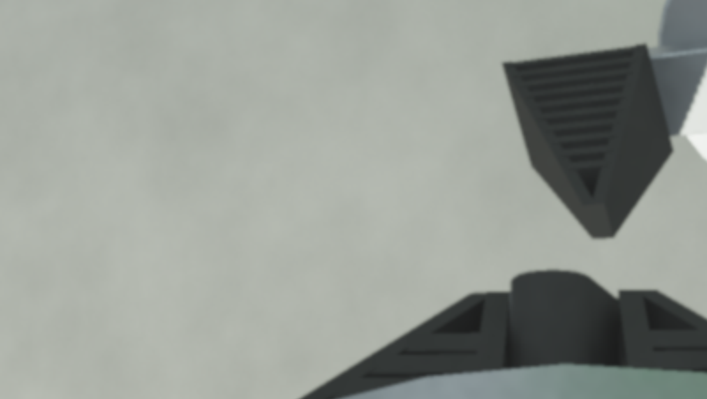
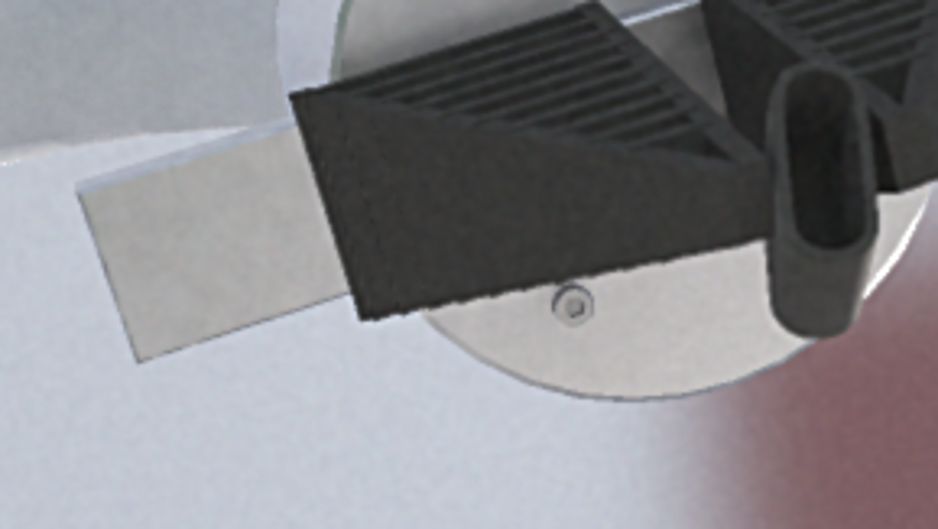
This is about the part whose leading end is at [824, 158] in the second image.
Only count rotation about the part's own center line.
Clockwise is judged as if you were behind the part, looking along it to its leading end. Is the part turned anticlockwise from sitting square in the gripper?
Yes
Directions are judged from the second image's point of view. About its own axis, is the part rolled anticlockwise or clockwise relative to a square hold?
Clockwise
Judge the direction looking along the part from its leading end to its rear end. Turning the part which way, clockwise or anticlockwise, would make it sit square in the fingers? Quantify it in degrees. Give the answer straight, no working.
Anticlockwise, 19 degrees
